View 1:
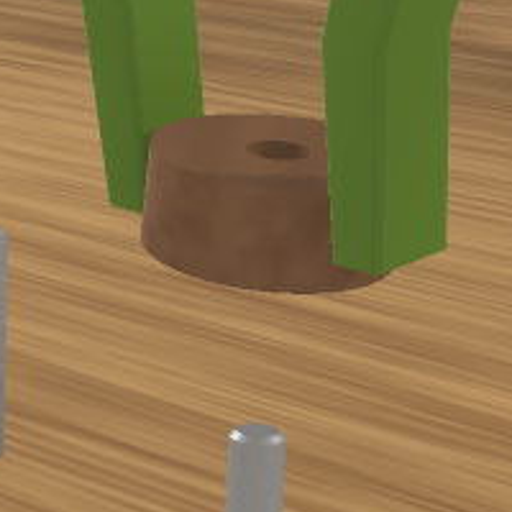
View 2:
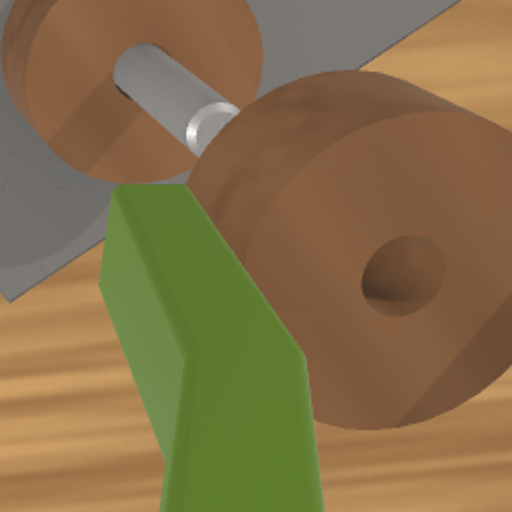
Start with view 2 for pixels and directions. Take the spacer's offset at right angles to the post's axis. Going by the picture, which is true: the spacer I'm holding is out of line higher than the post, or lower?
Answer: lower

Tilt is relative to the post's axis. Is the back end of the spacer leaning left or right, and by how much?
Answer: Right, 6°
